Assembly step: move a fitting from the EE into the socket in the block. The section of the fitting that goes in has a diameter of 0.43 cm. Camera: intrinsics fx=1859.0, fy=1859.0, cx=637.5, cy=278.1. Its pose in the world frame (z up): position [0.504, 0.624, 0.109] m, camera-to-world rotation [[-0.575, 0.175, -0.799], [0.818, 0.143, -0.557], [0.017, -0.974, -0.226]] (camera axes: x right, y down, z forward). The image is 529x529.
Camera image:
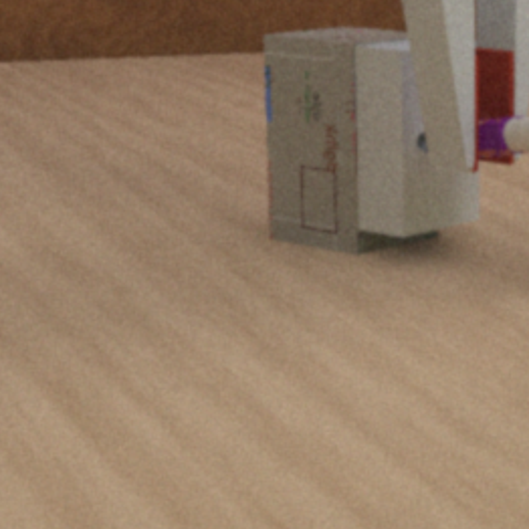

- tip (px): [427, 145]
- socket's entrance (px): [423, 141]
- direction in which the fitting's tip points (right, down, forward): [-0.74, 0.02, 0.68]
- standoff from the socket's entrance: 1.8 mm
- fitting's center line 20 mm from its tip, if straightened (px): [485, 153]
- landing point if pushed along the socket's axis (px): [422, 144]
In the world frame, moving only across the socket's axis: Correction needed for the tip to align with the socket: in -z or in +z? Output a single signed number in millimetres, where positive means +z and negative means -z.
0.7
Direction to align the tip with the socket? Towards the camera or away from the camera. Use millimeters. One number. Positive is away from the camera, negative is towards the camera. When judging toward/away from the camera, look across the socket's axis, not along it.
0.1
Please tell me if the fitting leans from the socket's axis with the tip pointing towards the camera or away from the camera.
away
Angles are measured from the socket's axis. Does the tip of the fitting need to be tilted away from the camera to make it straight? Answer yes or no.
no
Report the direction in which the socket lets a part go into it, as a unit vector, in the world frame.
[0.00, -1.00, 0.00]
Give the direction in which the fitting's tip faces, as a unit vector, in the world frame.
[-0.11, -0.98, -0.19]
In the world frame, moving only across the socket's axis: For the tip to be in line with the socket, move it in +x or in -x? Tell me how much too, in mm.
0.3 mm -x
